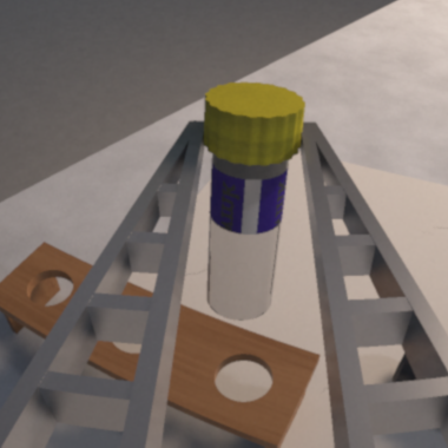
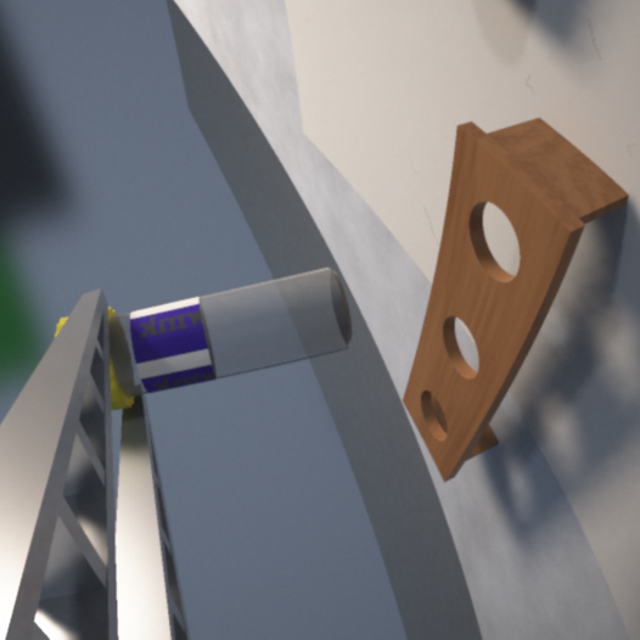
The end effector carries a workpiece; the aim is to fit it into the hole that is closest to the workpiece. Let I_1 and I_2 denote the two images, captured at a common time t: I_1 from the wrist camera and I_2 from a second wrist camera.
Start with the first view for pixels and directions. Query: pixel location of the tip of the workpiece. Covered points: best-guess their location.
(238, 300)
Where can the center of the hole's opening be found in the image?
(243, 377)
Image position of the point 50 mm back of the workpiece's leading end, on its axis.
(251, 142)
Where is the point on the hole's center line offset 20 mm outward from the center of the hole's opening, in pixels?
(243, 346)
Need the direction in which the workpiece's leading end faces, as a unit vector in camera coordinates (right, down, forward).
[-0.07, 0.94, 0.34]
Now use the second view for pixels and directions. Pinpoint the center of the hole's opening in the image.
(493, 242)
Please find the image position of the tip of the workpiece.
(340, 307)
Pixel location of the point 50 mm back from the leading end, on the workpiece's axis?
(120, 357)
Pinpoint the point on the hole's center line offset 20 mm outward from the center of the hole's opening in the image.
(429, 268)
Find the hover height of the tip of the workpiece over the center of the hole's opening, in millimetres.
43.6 mm
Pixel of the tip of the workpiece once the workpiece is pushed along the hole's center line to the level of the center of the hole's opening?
(493, 247)
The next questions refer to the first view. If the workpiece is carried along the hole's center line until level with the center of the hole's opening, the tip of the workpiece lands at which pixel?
(239, 376)
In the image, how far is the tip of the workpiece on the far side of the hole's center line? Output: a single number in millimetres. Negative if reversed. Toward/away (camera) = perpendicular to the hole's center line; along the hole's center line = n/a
0.3
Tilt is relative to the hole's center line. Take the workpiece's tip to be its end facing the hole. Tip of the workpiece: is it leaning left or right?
Left.
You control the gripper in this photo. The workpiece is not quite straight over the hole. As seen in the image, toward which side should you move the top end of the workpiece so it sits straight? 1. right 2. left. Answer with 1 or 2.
2
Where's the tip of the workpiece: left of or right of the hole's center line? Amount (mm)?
left, 1.3 mm
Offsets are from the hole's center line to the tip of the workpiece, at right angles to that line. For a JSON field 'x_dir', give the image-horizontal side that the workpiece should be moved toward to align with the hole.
right
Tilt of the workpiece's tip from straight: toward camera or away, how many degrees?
Toward, 8.2°
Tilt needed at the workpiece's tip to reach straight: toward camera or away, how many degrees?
Away, 8.2°
